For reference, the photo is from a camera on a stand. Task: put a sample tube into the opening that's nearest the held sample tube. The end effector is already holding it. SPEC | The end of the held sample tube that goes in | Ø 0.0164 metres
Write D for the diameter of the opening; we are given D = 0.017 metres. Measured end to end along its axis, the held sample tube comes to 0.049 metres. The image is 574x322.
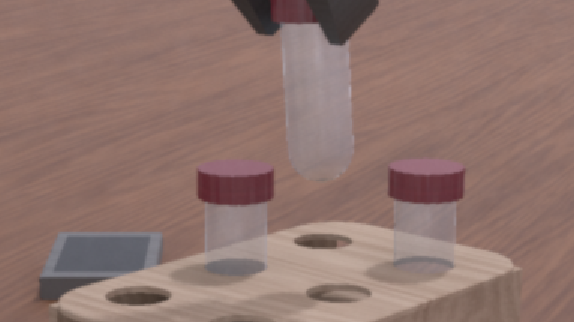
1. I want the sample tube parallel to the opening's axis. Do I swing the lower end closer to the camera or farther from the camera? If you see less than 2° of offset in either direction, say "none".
none
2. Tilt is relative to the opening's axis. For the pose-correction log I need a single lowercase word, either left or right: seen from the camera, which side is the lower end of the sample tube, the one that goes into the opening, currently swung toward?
right
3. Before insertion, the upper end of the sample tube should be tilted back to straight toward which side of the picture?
Right
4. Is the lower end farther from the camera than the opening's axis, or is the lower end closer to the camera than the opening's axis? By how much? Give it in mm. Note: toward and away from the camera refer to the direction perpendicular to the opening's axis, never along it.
3.5 mm farther
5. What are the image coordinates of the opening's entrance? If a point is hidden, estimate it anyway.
[338, 292]
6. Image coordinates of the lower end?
[322, 180]
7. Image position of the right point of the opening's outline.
[371, 293]
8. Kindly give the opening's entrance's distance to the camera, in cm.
42.4 cm
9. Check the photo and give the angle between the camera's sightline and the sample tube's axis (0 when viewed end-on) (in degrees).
77
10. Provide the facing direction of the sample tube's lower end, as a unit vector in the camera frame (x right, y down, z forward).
[0.05, 0.94, 0.33]
